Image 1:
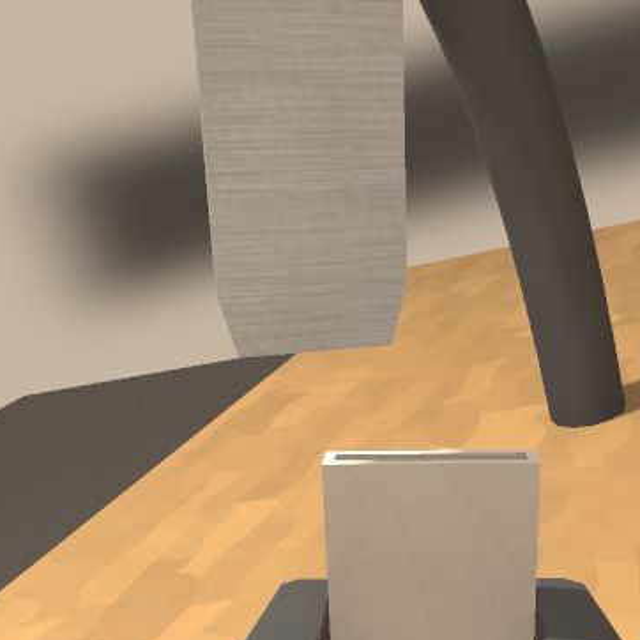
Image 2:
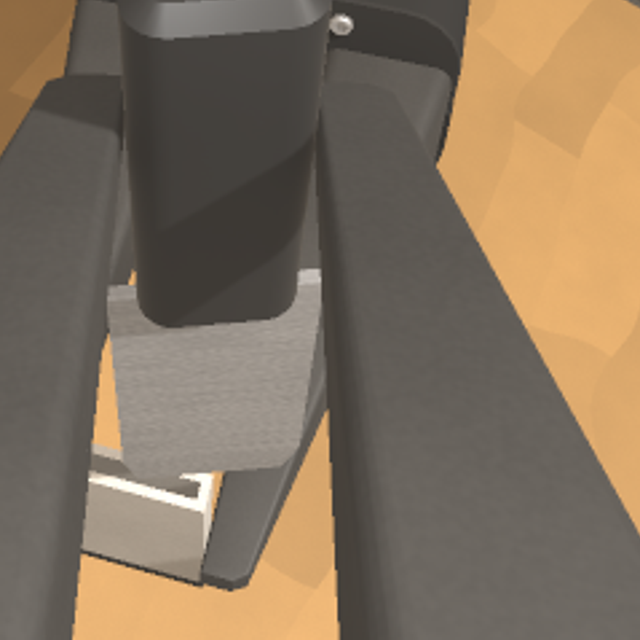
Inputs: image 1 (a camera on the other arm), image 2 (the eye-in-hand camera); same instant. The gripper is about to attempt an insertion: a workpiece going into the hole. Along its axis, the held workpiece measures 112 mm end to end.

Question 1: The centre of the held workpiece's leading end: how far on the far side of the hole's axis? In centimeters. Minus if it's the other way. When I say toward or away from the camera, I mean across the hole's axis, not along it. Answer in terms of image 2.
-0.6
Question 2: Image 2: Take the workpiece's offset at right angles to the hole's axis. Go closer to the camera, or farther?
Farther.
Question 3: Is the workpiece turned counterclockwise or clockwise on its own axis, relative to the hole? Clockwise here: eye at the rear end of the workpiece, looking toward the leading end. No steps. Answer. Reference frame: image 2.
Counterclockwise
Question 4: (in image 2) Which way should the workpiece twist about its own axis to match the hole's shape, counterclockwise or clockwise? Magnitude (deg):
Clockwise, 20°
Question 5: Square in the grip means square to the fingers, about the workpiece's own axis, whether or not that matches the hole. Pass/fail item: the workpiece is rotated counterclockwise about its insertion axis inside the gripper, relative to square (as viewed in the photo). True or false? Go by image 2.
True
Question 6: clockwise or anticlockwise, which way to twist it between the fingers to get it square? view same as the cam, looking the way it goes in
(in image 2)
clockwise
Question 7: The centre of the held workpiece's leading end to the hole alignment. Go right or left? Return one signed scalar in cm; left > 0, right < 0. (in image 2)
+1.4
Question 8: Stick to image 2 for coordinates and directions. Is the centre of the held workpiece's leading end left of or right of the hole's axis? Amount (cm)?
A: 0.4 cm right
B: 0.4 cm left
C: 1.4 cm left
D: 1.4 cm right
D
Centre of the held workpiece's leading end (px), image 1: (316, 350)
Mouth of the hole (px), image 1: (430, 456)
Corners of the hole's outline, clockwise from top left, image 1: (336, 454), (525, 452), (527, 459), (334, 460)
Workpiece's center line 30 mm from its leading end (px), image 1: (304, 101)
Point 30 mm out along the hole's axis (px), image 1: (428, 222)
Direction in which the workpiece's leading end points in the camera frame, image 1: [0.03, 0.94, 0.33]
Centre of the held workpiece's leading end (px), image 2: (210, 469)
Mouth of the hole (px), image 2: (118, 469)
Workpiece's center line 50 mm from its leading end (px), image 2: (214, 309)
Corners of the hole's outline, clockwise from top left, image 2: (42, 439), (201, 482), (196, 500), (37, 456)
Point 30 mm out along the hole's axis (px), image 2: (109, 388)
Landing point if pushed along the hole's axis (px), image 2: (209, 504)
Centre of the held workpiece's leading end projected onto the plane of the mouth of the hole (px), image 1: (321, 454)
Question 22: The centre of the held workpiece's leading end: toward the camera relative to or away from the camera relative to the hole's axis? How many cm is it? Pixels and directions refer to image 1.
Away, 0.2 cm
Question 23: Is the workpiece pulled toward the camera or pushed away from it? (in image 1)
pushed
